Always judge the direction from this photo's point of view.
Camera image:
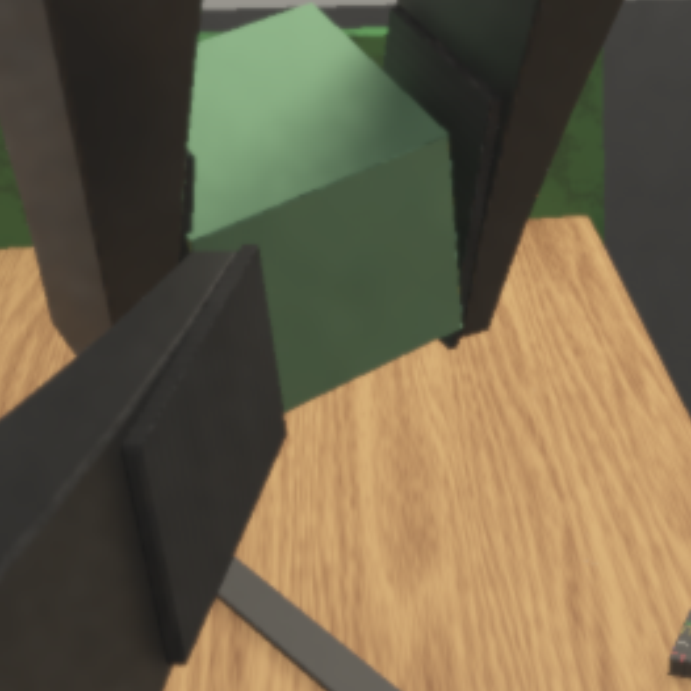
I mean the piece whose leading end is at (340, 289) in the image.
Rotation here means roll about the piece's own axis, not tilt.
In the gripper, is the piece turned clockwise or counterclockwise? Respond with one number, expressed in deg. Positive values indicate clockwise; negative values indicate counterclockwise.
-13
